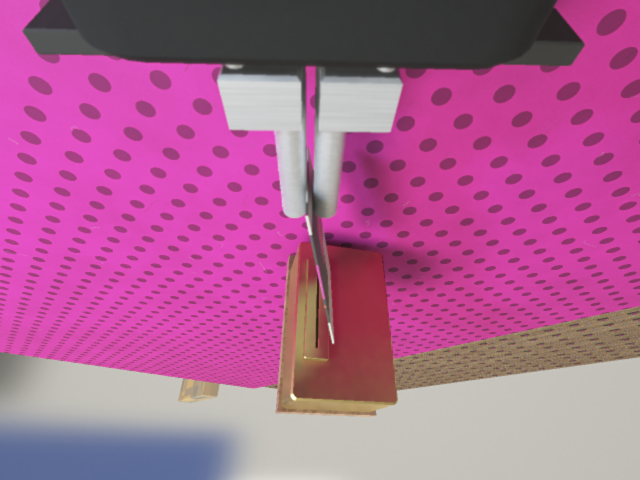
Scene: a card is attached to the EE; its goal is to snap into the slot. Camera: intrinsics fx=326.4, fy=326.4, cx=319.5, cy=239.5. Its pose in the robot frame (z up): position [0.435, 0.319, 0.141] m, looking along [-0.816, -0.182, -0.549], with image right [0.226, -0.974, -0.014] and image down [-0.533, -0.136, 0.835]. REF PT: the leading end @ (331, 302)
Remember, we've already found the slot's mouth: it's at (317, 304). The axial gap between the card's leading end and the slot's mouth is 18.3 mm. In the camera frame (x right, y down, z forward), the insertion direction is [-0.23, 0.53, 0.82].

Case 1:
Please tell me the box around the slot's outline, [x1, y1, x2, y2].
[315, 267, 319, 345]
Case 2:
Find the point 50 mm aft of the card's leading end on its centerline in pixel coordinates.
(319, 239)
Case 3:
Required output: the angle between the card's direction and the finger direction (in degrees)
19 deg
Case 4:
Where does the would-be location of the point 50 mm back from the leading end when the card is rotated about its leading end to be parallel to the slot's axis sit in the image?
(358, 261)
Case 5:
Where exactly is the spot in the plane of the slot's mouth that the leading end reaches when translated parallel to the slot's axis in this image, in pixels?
(323, 313)
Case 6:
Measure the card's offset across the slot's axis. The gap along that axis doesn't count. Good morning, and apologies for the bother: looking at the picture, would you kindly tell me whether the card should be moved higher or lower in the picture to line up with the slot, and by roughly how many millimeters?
Higher, by 6 mm
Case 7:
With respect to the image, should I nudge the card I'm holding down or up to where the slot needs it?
up
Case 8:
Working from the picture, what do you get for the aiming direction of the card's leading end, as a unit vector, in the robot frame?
[-0.90, -0.35, 0.25]
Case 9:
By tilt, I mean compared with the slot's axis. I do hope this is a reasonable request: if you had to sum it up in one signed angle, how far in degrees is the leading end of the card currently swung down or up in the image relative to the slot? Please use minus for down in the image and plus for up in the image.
-15°
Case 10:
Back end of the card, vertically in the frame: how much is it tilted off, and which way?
15°, up
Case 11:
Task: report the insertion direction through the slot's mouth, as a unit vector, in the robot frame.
[-1.00, 0.00, 0.00]
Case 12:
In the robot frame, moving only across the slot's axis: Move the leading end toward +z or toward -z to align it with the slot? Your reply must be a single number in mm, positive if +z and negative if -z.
-6
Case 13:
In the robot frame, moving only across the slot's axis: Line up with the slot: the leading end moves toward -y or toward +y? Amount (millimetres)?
+y, 4 mm
